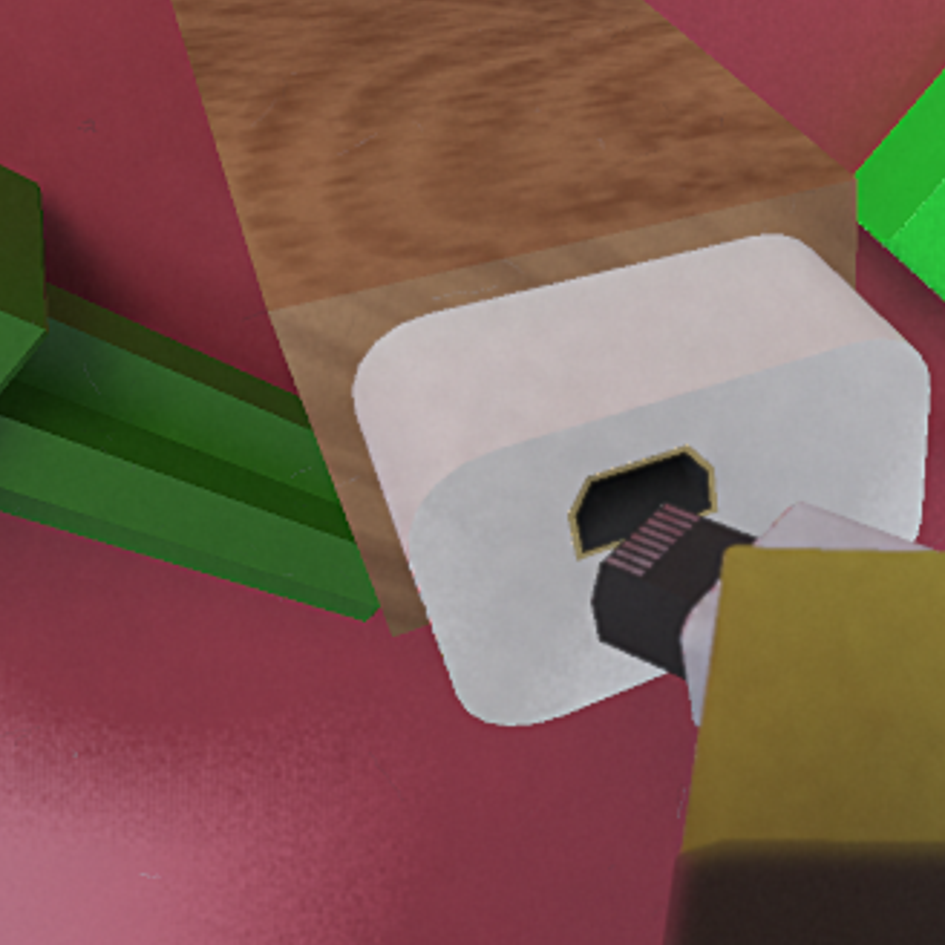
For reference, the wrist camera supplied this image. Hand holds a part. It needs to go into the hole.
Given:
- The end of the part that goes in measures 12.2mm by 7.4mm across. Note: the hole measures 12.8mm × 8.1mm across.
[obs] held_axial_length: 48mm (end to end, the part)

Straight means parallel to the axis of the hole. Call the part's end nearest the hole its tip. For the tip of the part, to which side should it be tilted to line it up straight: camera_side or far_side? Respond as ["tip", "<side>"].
["tip", "far_side"]
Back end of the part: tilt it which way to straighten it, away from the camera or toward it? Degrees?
Toward the camera, 8°
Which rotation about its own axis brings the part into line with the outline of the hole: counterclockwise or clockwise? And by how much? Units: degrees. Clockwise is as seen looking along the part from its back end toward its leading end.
counterclockwise, 1 degree
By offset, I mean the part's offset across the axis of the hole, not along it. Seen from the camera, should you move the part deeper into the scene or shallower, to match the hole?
Deeper
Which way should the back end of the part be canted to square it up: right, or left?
It should be canted left.
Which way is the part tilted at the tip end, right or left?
Left
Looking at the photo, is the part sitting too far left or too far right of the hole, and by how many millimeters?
Too far left, 3 mm
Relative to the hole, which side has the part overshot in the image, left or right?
Left
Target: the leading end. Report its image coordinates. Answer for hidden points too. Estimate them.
(637, 562)
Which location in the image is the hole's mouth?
(644, 498)
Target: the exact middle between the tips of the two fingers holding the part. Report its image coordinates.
(885, 676)
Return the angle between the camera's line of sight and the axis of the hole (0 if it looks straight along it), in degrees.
44 degrees
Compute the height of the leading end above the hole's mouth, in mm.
9 mm
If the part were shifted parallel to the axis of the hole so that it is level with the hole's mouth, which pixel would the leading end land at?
(599, 497)
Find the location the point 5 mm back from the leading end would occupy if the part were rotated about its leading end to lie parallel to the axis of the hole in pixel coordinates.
(659, 601)
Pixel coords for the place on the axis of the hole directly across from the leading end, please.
(683, 562)
